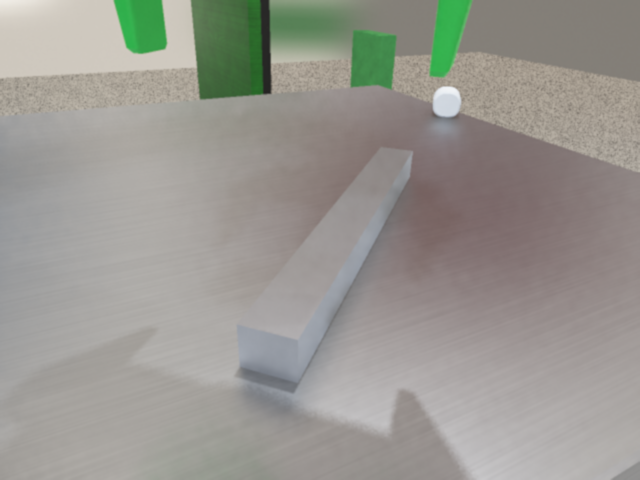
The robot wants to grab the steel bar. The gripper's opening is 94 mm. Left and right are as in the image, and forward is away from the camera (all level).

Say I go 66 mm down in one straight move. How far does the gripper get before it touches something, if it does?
All the way
